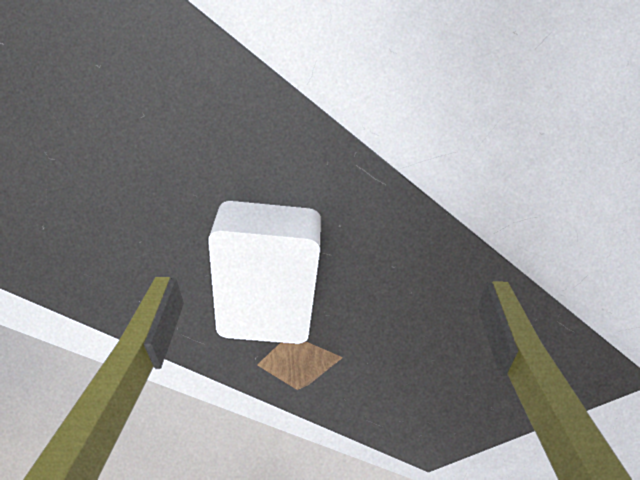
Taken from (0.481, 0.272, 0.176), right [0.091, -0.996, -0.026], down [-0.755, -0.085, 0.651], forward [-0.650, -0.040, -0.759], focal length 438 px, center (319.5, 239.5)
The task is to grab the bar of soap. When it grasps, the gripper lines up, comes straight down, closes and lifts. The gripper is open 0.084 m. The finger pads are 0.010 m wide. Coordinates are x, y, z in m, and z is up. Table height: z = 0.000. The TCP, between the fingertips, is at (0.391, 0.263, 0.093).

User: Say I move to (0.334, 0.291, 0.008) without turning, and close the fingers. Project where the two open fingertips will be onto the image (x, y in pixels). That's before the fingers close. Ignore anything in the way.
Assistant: (184, 239) and (348, 241)

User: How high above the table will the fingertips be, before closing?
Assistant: 0.008 m

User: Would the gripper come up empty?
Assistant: No.

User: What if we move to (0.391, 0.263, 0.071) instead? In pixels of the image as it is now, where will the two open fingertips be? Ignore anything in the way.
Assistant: (199, 240) and (464, 243)

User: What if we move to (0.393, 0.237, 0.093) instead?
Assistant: (275, 291) and (579, 296)

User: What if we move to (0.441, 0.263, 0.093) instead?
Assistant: (152, 124) and (563, 126)

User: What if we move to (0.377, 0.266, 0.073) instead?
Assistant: (192, 274) and (444, 277)

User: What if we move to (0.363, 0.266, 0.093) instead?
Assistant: (183, 349) and (444, 353)

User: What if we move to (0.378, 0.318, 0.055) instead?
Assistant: (61, 223) and (292, 225)

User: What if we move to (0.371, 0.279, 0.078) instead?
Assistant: (152, 294) and (403, 297)

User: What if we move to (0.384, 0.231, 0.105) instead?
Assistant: (291, 348) and (601, 353)
